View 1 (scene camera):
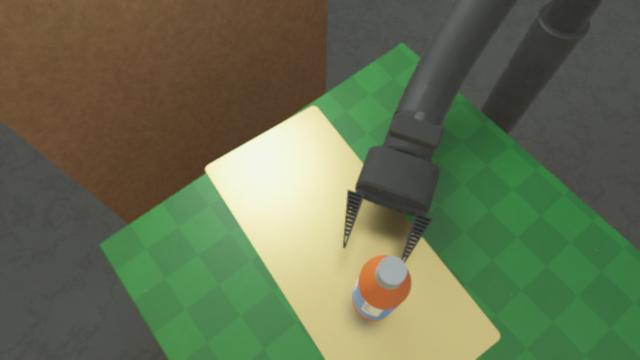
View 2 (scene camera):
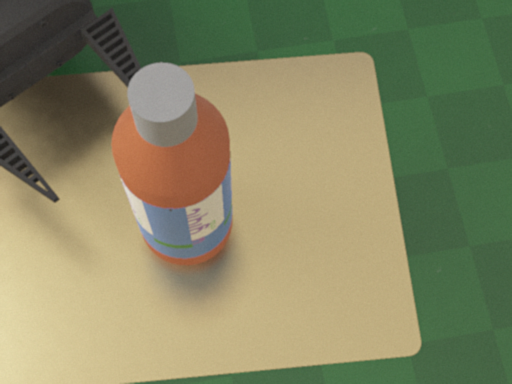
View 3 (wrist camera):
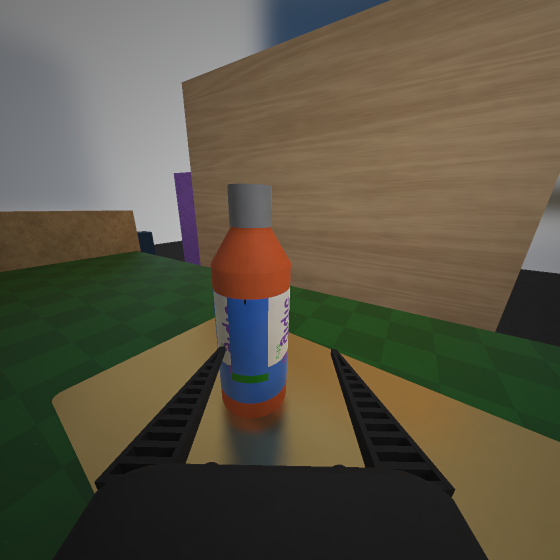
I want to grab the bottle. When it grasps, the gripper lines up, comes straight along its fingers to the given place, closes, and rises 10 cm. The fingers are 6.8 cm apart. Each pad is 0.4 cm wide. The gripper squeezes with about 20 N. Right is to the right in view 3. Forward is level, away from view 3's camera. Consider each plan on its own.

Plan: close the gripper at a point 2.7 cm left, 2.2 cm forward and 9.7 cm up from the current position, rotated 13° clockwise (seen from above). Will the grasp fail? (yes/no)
yes

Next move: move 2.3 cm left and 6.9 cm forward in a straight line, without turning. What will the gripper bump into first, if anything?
The bottle

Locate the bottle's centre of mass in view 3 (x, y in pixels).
(252, 320)

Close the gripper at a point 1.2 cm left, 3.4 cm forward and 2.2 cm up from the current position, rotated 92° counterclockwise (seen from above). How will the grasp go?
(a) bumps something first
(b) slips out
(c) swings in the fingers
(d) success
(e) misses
d

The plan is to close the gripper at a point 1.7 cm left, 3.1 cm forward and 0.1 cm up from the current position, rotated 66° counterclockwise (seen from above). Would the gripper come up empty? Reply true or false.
false
